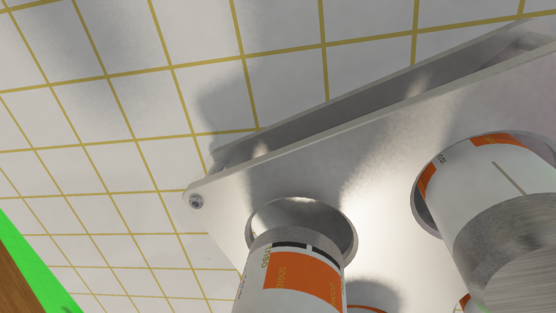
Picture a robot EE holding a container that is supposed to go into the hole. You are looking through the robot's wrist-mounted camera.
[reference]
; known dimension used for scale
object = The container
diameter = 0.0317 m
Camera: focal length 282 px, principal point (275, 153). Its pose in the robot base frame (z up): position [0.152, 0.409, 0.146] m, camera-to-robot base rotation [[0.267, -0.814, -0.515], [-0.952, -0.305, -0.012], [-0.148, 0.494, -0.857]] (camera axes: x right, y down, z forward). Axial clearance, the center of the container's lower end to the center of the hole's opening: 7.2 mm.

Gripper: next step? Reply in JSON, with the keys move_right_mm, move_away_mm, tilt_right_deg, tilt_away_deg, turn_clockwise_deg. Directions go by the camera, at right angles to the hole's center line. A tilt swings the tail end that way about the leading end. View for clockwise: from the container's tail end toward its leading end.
{"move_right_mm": 0.9, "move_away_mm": 0.5, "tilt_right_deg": 0, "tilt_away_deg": 0, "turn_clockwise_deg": 0}
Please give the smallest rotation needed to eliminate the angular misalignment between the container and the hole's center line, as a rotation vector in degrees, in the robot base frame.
[0, 0, 0]
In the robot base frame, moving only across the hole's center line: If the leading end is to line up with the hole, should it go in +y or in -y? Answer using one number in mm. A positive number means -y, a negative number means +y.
1.0
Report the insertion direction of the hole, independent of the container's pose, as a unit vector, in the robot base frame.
[0.00, 0.00, -1.00]
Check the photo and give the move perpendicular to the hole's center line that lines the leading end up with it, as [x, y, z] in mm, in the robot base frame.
[-0.2, -1.0, 0.0]
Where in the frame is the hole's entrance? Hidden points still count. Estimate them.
(299, 241)
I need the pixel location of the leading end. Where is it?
(295, 256)
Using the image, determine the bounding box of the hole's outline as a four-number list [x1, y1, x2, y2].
[248, 200, 354, 276]
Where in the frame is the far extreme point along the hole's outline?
(296, 275)
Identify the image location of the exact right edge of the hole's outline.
(353, 249)
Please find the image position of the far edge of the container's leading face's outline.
(293, 281)
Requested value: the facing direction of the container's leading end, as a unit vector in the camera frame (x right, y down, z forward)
[0.15, -0.49, 0.86]
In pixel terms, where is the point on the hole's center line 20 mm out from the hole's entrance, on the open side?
(295, 291)
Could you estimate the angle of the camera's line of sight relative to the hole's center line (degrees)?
47
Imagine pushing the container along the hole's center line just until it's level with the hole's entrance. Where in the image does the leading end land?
(297, 240)
